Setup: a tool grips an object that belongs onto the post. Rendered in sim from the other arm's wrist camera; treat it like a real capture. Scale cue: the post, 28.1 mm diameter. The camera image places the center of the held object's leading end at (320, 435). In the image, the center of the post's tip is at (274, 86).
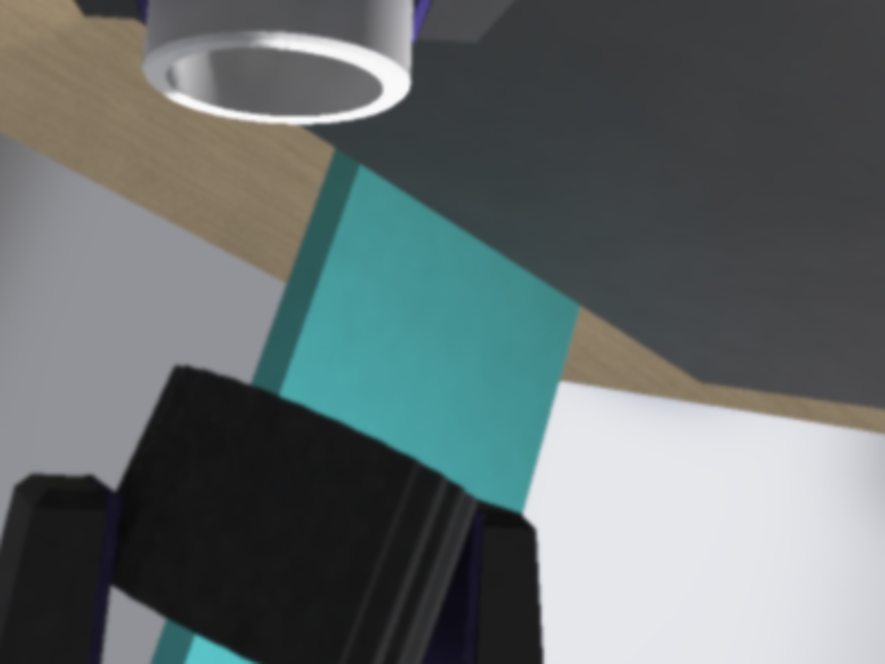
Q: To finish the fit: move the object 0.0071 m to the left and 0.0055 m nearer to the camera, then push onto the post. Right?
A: Not yet. Swing the object's back end 19° to the right and 7° further from the camera, pivoting on its leading end. Then make that move, and slide it straight on.
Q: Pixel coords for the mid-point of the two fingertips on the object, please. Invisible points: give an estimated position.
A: (286, 493)
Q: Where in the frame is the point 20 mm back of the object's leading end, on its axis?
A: (241, 627)
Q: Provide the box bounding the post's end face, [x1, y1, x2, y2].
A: [147, 39, 403, 122]
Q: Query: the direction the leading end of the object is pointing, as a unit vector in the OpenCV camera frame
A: [0.41, -0.87, 0.29]
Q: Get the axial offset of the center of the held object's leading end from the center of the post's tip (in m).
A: 0.0355 m
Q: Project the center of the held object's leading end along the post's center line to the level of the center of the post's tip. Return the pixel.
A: (339, 105)
